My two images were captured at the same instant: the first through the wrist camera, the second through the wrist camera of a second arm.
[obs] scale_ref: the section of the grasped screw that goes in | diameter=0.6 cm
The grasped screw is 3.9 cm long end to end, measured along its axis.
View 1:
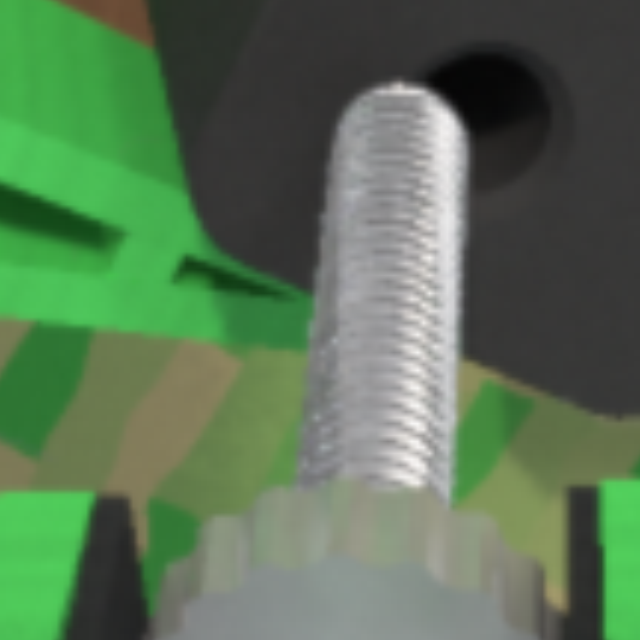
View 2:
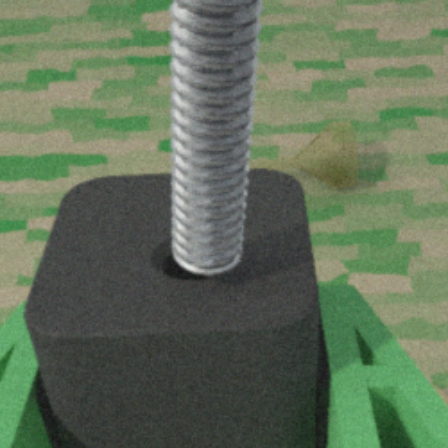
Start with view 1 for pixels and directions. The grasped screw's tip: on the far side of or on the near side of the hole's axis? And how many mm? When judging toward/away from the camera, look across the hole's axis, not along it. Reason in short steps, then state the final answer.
View 1: tip at (400,145), hole at (481,134)
View 2: tip at (207,253), hole at (198,254)
Let g be the gap along the axis, d the offset away from view 1's camera, and s the offset to the right in view 1
s ≈ -3.5 mm
In view 1 it looks -1.0 mm out along the axis: 0.48 g + 0.88 d + 0.03 s = -1.0
In view 2 it looks 0.0 mm out along the axis: 0.86 g + 0.35 d + 0.36 s = 0.0
Solving: g = 2.4 mm, d = -2.3 mm
Final answer: 2.3 mm to the near side

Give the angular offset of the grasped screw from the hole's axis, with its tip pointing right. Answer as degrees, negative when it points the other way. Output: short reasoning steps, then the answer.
Tip at (400,145)
30 mm back along its center line: (367,557)
If it were straight, that would be at (541,541)
The difference has a component of 167.3 px left
At about 27.99 px/mm, that's 167.3 / 27.99 = 6.0 mm
Its back end leans asin(6.0 / 30) = 12° that way, so its tip points right
Final answer: +12

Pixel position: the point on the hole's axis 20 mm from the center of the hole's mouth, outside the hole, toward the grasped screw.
(577,370)

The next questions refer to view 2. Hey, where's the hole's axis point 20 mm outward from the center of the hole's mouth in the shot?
(173,12)

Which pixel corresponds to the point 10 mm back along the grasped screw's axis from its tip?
(211,148)

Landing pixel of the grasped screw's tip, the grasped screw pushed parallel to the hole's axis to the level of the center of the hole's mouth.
(209,278)

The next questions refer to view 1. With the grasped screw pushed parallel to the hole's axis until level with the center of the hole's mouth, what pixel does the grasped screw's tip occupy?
(391,118)
